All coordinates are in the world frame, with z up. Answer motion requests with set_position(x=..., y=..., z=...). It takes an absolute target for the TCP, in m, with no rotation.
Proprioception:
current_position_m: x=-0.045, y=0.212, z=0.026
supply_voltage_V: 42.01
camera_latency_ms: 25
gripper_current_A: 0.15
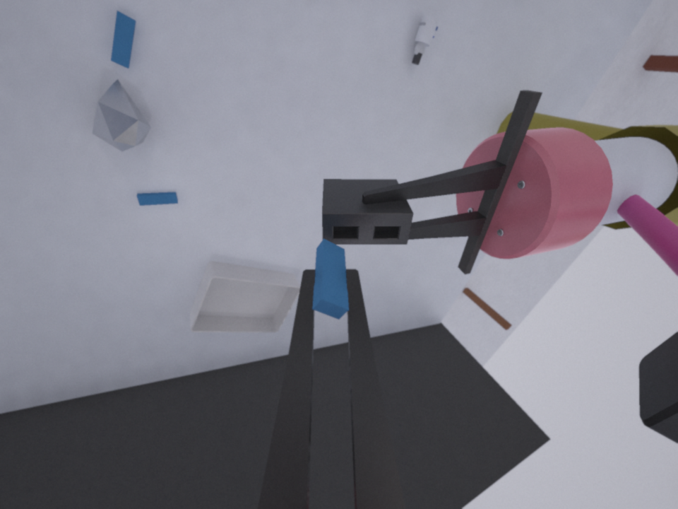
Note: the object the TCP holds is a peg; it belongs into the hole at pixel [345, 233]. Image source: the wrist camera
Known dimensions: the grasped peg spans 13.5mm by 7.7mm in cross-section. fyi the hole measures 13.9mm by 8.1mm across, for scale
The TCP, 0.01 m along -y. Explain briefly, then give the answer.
Now at x=-0.045, y=0.212, z=0.026
Move by x=0.000, y=-0.010, z=0.000
x: -0.045 + 0.000 = -0.045
y: 0.212 - 0.010 = 0.202
z: 0.026 + 0.000 = 0.026
=> set_position(x=-0.045, y=0.202, z=0.026)
